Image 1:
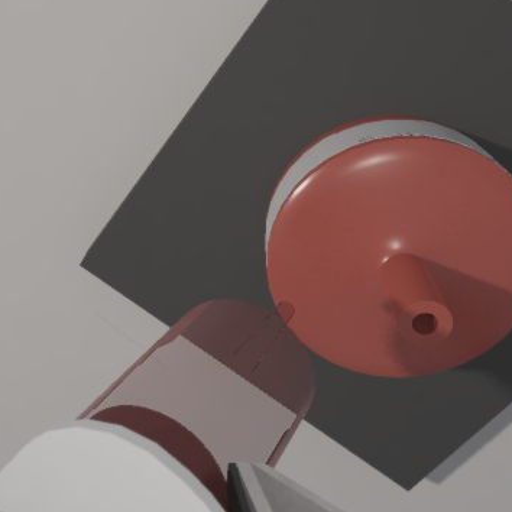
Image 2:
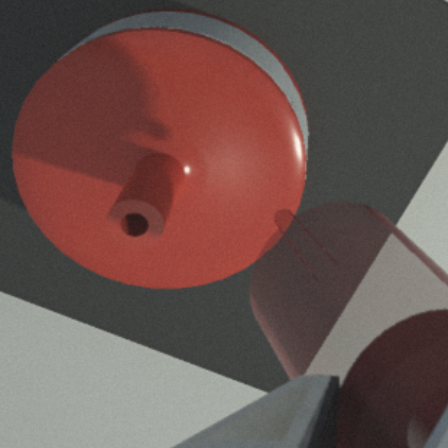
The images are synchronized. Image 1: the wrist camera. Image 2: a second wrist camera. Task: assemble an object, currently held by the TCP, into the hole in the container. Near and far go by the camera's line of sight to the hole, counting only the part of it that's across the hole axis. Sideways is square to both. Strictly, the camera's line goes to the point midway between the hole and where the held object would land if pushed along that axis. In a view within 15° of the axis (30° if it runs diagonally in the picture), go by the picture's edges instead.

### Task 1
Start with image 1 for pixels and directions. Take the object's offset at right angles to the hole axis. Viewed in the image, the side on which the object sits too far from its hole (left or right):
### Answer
Left
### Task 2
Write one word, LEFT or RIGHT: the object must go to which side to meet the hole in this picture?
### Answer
RIGHT
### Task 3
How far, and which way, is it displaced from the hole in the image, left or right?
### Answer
22 mm left
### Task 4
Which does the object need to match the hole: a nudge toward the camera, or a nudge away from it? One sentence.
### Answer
It needs a nudge away from the camera.
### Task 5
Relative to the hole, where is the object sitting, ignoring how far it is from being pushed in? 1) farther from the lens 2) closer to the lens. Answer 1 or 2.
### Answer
2
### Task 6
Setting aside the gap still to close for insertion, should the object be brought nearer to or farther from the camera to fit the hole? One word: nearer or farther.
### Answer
farther
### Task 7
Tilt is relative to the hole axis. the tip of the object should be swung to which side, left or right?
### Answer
left
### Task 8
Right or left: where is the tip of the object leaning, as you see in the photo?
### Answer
right
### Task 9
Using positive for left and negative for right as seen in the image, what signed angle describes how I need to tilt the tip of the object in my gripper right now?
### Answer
17.8°
